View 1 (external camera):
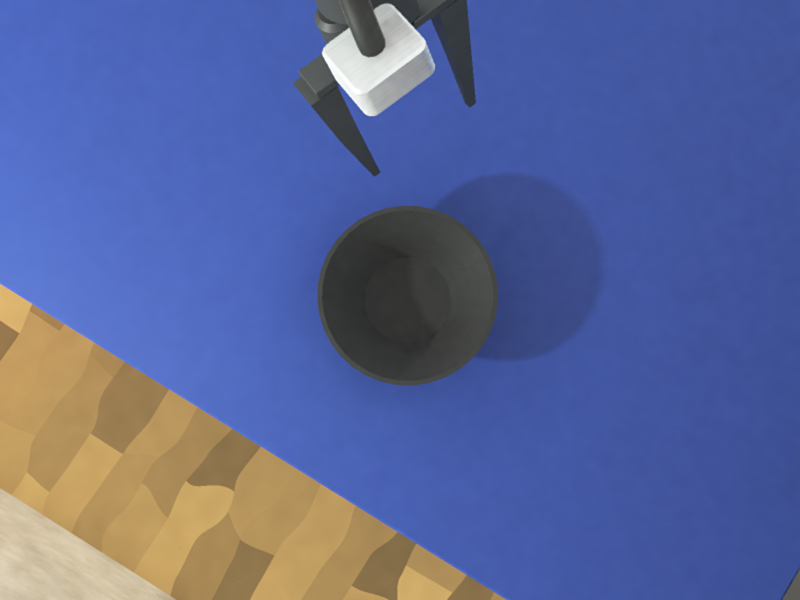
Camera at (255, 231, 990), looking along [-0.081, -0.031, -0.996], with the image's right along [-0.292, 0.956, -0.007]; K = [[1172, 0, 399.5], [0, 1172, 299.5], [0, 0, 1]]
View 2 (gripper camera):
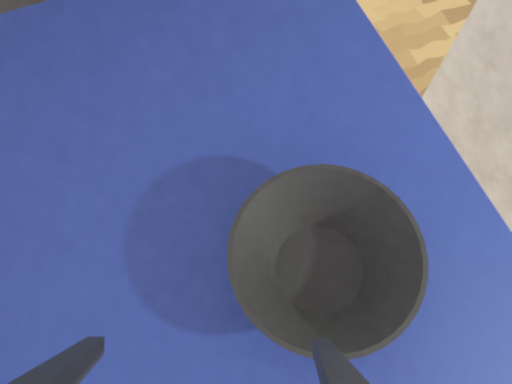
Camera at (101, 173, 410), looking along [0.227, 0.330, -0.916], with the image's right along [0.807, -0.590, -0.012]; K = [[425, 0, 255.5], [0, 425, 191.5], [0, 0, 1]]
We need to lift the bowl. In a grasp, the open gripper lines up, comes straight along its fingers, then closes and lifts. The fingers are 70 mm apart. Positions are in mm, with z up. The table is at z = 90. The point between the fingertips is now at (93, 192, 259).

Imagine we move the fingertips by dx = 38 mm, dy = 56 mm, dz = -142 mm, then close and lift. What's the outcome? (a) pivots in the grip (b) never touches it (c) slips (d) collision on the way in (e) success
a

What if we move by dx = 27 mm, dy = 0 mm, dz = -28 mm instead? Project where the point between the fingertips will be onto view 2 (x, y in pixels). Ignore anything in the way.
(270, 309)

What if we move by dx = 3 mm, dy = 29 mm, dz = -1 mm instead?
(171, 272)
